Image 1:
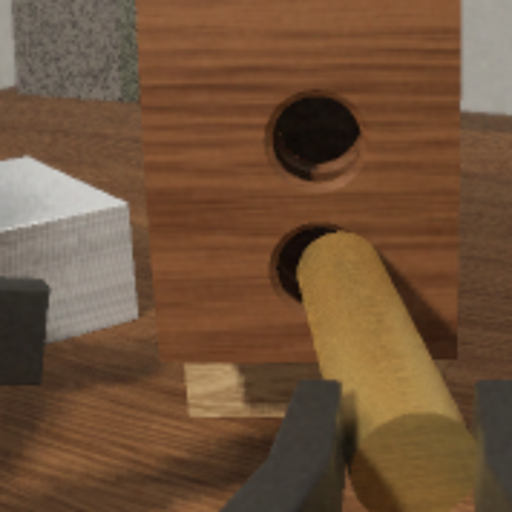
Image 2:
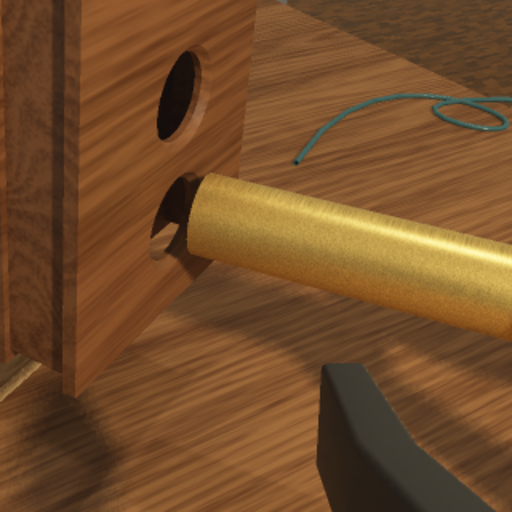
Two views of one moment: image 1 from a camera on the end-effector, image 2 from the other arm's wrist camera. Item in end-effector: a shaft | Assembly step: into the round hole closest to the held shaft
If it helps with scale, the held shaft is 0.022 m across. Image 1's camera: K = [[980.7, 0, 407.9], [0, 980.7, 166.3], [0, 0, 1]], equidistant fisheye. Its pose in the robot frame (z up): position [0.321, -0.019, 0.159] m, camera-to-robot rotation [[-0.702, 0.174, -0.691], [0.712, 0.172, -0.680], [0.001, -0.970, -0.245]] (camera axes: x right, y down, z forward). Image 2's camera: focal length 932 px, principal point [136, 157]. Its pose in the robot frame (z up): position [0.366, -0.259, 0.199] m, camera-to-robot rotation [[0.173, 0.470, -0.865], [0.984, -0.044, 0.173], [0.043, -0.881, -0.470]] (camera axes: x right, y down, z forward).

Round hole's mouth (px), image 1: [319, 271]
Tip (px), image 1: [339, 272]
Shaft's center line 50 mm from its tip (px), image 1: [369, 349]
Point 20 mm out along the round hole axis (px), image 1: [317, 299]
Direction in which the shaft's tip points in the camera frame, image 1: [-0.19, -0.23, 0.95]
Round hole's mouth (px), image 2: [176, 221]
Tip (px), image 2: [202, 213]
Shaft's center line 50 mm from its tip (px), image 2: [393, 262]
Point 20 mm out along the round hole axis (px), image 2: [245, 246]
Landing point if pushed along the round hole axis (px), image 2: [186, 208]
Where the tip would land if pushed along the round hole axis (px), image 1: [339, 266]

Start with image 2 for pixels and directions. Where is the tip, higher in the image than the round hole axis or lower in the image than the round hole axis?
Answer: Higher

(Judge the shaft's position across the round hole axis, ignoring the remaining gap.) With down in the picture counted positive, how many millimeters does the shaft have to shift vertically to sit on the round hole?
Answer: 4.1 mm

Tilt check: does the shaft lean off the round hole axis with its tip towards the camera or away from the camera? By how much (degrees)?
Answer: Towards, 6 deg

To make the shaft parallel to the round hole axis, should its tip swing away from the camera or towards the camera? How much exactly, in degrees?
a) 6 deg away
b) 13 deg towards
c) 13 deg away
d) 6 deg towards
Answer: a

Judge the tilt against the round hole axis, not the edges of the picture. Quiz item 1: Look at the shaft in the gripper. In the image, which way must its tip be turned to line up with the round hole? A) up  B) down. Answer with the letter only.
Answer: A

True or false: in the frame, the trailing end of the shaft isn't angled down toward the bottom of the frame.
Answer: True

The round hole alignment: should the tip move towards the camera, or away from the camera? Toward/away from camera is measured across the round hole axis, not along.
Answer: Towards

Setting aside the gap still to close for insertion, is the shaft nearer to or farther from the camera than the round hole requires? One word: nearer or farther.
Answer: farther
